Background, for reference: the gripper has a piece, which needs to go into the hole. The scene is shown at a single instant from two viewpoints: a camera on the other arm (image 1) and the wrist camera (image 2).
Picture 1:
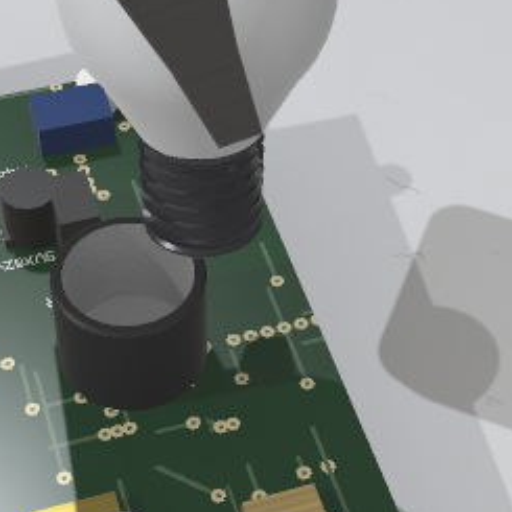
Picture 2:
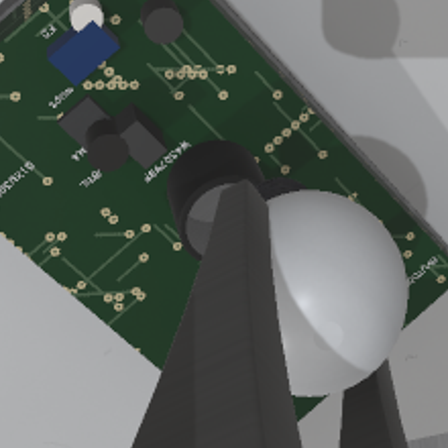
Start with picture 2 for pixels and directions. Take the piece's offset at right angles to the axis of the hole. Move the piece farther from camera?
Yes
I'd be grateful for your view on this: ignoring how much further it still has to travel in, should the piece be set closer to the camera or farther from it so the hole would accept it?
farther
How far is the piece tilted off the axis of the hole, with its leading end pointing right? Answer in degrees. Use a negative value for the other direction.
+1
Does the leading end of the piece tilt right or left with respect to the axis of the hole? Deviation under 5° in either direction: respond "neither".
neither
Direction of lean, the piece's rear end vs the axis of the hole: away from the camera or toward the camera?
Toward
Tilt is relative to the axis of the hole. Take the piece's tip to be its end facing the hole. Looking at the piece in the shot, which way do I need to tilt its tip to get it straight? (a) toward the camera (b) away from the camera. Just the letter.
a
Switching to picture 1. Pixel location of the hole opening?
x=128, y=273
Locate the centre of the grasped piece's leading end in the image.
x=203, y=222
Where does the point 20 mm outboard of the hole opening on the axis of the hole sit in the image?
x=120, y=154
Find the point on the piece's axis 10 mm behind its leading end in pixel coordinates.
x=201, y=151
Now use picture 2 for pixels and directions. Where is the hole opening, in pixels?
x=228, y=222
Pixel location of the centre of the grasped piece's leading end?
x=278, y=213
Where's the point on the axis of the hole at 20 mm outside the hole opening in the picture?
x=252, y=284
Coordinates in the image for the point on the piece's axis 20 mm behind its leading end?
x=297, y=259
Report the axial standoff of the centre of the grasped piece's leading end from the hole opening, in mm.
7.3
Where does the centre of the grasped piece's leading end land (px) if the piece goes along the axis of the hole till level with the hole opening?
x=269, y=193
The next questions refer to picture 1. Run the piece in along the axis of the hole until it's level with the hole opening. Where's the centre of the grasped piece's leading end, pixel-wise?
x=203, y=263
